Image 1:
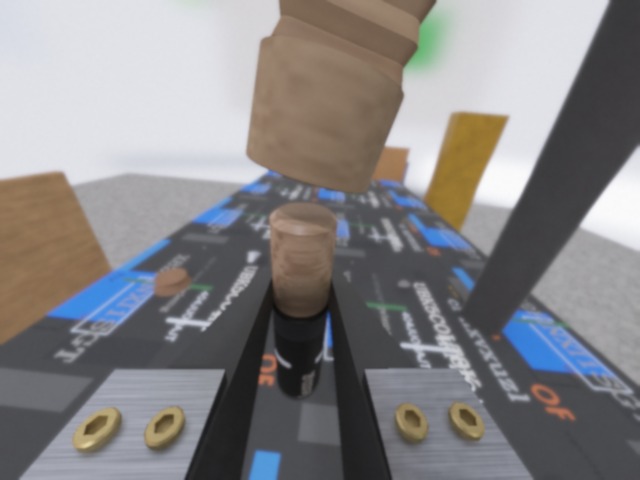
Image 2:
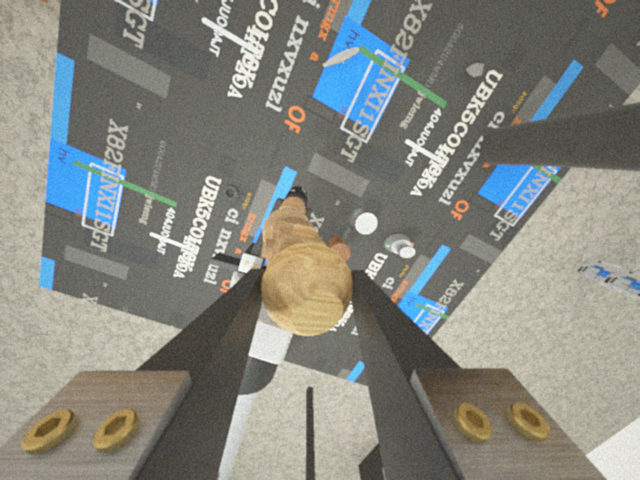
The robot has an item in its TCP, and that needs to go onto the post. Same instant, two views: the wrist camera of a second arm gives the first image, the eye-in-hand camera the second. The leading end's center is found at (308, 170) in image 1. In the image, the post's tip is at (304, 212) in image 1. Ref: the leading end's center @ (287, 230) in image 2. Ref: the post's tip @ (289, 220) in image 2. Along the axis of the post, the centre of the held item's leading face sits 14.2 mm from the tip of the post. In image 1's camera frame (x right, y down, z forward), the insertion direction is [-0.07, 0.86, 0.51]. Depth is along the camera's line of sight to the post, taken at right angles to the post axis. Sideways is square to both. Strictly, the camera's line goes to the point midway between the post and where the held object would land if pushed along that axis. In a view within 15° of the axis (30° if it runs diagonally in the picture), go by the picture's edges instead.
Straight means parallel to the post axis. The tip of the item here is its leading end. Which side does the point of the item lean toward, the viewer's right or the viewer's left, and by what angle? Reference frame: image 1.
The viewer's left, 13°

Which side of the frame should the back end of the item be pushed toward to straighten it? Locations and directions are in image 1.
Left

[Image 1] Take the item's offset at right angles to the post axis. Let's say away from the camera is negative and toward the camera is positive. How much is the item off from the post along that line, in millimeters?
+3.4 mm

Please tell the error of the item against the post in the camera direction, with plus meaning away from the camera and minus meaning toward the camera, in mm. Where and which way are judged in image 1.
-3.4 mm

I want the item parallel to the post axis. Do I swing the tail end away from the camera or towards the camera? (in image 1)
towards

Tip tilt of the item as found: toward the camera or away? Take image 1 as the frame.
As found, the tip is tilted 4° toward the camera.

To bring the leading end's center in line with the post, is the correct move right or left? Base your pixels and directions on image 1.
left

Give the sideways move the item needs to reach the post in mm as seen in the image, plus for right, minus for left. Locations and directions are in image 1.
-0.8 mm
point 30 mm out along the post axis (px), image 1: (308, 103)
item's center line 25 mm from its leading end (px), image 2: (292, 245)
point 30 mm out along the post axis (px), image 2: (284, 234)
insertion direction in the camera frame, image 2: [-0.04, -0.38, 0.93]
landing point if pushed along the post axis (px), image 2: (289, 224)
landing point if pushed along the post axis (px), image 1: (306, 217)
